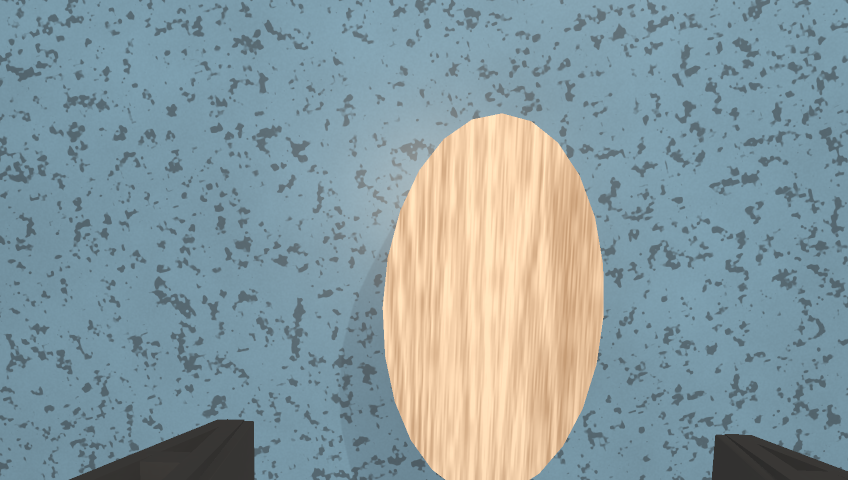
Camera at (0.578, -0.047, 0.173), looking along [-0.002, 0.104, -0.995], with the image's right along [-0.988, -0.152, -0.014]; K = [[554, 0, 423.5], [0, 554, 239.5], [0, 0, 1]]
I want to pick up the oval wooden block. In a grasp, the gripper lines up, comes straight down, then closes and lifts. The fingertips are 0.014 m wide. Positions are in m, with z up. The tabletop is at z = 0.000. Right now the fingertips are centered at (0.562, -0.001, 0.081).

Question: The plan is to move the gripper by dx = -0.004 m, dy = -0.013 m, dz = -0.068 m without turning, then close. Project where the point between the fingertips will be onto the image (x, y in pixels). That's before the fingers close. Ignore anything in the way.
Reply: (483, 306)

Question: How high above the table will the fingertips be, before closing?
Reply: 0.014 m

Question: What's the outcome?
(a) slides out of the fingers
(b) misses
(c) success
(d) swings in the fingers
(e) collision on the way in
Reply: c
